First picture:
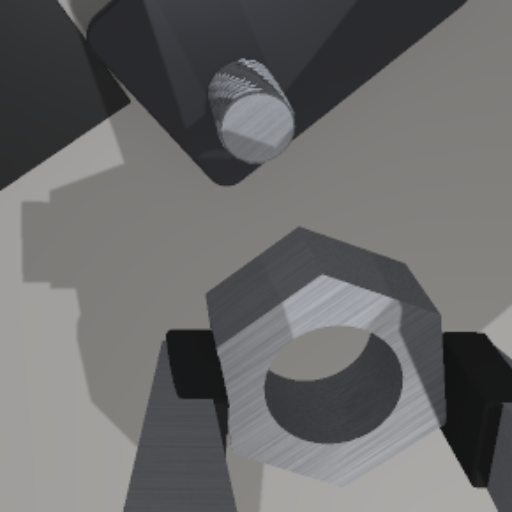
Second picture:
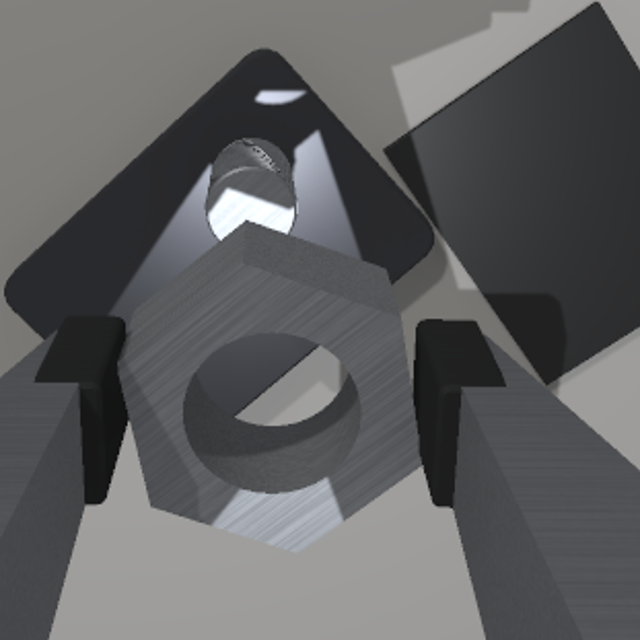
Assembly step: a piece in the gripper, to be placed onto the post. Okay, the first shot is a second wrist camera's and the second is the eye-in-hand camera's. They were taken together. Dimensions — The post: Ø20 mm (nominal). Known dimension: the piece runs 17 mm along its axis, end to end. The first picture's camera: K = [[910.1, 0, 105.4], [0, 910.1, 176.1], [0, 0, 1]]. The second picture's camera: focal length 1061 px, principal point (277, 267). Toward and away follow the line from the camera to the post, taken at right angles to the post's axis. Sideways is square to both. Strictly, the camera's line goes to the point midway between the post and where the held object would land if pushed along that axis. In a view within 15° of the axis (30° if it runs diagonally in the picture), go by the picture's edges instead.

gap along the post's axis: 89.7 mm
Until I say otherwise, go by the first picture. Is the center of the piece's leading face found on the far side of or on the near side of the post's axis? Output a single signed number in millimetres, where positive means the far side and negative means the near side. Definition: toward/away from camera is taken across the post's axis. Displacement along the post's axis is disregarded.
2.7
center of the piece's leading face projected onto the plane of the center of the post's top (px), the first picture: (243, 144)
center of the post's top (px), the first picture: (257, 128)
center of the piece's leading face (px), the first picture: (309, 327)
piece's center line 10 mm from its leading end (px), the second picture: (272, 388)
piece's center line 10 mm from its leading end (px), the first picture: (323, 360)
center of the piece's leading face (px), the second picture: (272, 355)
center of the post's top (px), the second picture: (251, 211)
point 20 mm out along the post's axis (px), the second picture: (250, 238)
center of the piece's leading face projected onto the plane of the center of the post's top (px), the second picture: (266, 191)
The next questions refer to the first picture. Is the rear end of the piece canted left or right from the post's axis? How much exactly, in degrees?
right, 1°
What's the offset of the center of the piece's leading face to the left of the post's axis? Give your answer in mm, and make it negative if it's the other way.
4.7
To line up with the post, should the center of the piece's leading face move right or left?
right
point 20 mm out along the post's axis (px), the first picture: (269, 155)
